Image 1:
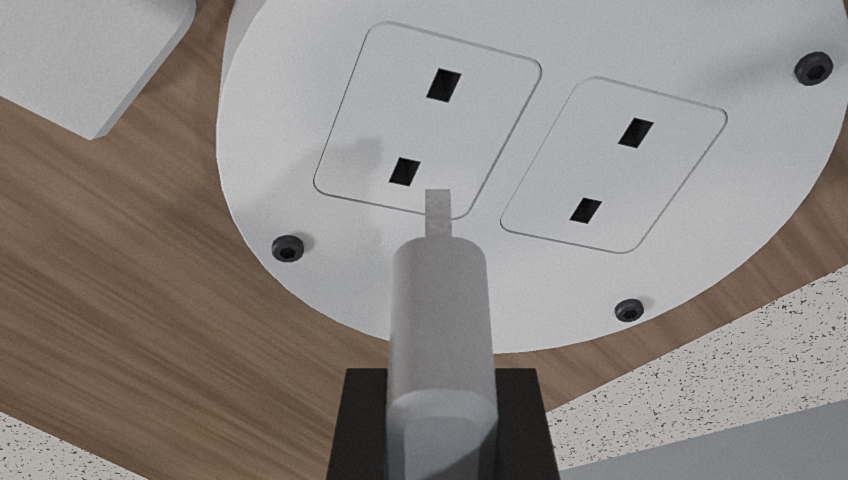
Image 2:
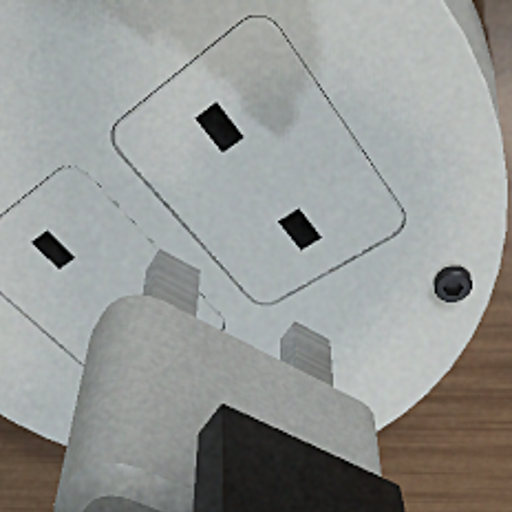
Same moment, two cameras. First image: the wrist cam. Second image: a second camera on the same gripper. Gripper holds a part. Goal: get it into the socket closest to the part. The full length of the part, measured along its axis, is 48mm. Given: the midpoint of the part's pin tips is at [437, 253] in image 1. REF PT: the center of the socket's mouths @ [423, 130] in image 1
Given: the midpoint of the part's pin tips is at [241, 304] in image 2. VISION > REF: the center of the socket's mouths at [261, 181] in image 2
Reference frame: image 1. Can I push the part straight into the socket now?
No. Tilt the part's tail end 5 degrees to the right and 5 degrees further from the camera, pivoting on its tip. Turn it 20 degrees clockwise, as seen from its tail end. Shift the part 0.7 mm to the right and 0.7 mm further from the camera. Then slide it straight in.
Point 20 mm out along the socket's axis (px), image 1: [433, 201]
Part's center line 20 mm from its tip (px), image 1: [438, 342]
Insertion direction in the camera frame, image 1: [-0.09, -0.71, 0.70]
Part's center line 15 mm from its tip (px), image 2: [239, 371]
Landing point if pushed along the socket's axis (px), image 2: [267, 179]
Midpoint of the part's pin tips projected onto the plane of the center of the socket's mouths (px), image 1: [419, 128]
